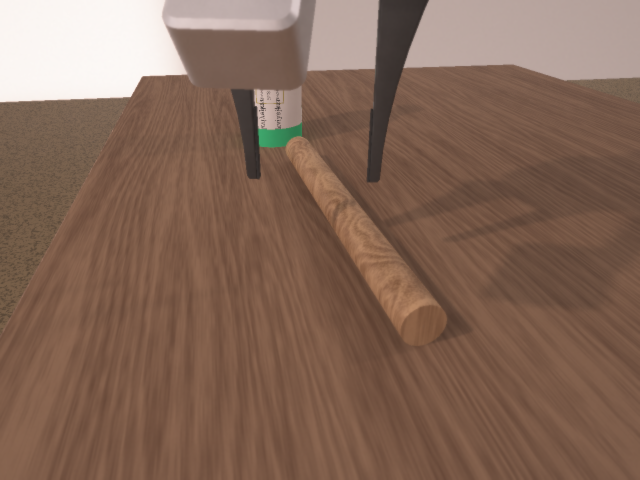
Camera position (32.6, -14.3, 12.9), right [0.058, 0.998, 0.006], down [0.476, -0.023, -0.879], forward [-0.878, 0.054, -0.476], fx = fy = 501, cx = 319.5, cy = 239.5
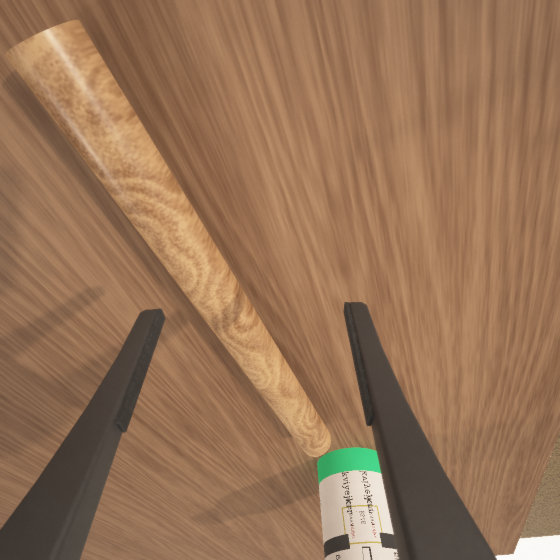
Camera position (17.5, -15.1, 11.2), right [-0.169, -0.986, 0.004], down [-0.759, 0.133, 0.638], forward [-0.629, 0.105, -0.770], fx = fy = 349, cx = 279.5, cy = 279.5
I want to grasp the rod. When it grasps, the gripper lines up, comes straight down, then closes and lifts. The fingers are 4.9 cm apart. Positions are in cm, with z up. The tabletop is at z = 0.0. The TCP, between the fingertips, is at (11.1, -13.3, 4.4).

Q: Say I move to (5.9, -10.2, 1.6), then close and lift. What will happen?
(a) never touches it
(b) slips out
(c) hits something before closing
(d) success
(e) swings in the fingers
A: b
